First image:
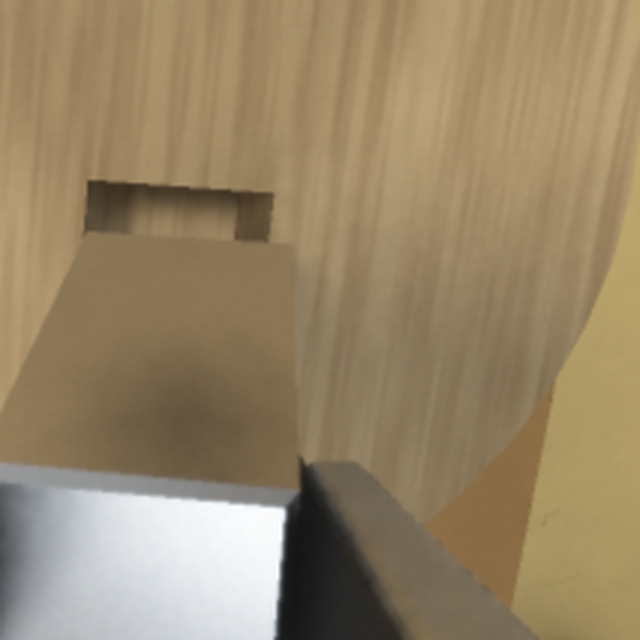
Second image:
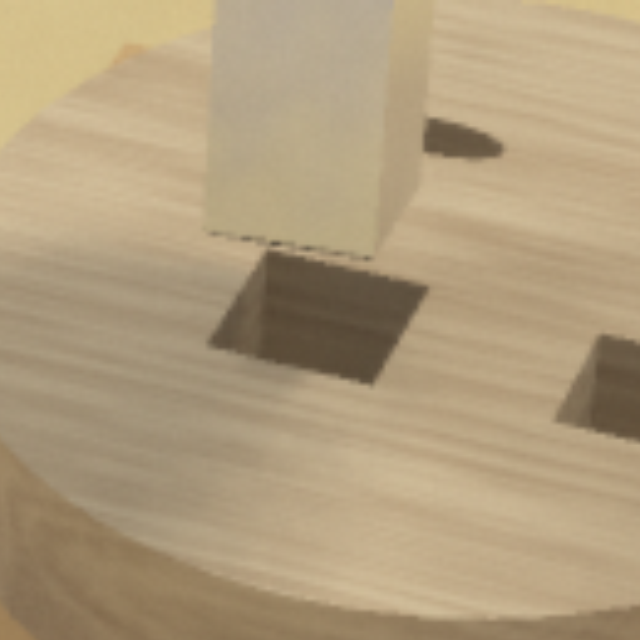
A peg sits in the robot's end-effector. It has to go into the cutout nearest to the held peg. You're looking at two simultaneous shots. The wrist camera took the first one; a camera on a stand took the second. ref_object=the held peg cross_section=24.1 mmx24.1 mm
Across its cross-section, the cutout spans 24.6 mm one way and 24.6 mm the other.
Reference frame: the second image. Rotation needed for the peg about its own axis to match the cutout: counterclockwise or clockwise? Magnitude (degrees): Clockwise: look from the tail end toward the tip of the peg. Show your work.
Across its tip, its midline runs from [235, 203] to [389, 227]
Matched to the cutout, that would run from [236, 201] to [387, 229]
So it's rolled about 3° counterclockwise
Answer: clockwise, 3°
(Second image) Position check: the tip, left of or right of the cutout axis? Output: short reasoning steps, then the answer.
Tip at [311, 215], cutout at [318, 316]
Gap along the axis ≈ 16.1 mm
Pushed straight in, it lands at [306, 313]
Its miss has a component of 12.3 px left
Scale that way ≈ 7.16 px/mm
Offset = 12.3 / 7.16 = 1.7 mm
Answer: left
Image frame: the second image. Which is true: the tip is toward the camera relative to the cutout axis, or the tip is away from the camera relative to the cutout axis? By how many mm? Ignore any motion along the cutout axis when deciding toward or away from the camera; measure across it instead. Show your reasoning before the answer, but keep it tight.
The second image: tip at [311, 215], cutout at [318, 316]
The first image: tip at [184, 329], cutout at [171, 275]
Let g be the gap along the axis, d the offset away from the second image's camera, and s the offset to the right in the second image
s ≈ -1.7 mm
In the second image it looks 13.4 mm out along the axis: 0.81 g + 0.59 d = 13.4
In the first image it looks -0.7 mm across the axis (right is positive): -0.99 d + 0.1 s = -0.7
Solving: g = 16.2 mm, d = 0.5 mm
Answer: away, 0.5 mm
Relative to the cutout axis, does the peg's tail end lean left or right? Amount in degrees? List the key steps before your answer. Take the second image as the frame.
Tip at [311, 215]
20 mm back along its center line: [321, 75]
If it were straight, that would be at [318, 88]
The difference has a component of 1.7 px right
At about 7.46 px/mm, that's 1.7 / 7.46 = 0.2 mm
Its tail end leans asin(0.2 / 20) = 1° that way, so its tip points left
Answer: right, 1°
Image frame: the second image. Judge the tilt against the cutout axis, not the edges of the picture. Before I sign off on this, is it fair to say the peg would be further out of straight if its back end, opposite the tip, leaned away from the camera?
Yes
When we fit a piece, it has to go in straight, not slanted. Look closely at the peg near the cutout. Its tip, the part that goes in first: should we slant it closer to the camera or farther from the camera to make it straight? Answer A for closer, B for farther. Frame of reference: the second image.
B
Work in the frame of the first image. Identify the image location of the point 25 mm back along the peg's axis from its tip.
[167, 418]
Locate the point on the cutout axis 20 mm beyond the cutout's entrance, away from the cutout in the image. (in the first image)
[189, 326]
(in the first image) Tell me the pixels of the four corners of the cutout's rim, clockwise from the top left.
[87, 179], [274, 193], [252, 368], [72, 355]
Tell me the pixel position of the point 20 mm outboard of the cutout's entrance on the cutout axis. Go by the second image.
[325, 193]
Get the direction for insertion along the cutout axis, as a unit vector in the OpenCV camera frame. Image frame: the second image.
[0.01, 0.65, 0.76]
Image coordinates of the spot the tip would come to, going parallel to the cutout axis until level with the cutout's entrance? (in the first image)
[170, 288]
